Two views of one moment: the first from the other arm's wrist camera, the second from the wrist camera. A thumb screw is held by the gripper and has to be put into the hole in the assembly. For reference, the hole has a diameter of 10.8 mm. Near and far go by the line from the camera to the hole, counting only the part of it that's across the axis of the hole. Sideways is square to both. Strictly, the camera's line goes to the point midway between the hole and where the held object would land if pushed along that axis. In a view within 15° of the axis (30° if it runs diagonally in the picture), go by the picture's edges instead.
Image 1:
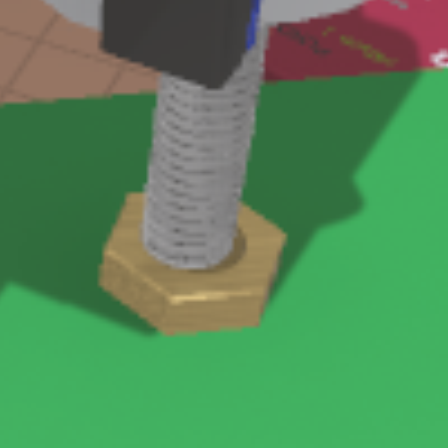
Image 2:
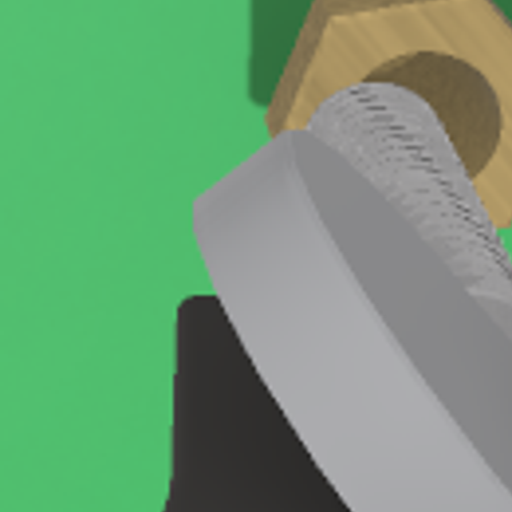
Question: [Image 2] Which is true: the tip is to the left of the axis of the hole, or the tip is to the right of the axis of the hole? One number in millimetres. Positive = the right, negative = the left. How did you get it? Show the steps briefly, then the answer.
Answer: Tip at (371, 147), hole at (422, 125)
Gap along the axis ≈ 2.9 mm
Pushed straight in, it lands at (363, 129)
Its miss has a component of 54.7 px to the left
Scale that way ≈ 14.79 px/mm
Offset = 54.7 / 14.79 = 3.7 mm
So: -3.7
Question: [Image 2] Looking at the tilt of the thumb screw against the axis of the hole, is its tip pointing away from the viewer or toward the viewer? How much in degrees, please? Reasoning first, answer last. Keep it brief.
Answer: If it were straight, the thumb screw would be seen about 27° from end-on
It's seen about 25° from end-on
Its back end leans 27 - 25 = 2° toward the viewer, so its tip points away from the viewer
So: Away, 2°
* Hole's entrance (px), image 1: (196, 239)
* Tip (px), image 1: (186, 240)
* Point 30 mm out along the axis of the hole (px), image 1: (238, 9)
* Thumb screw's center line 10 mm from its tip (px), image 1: (197, 166)
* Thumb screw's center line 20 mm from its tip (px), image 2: (429, 284)
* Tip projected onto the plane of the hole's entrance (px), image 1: (182, 261)
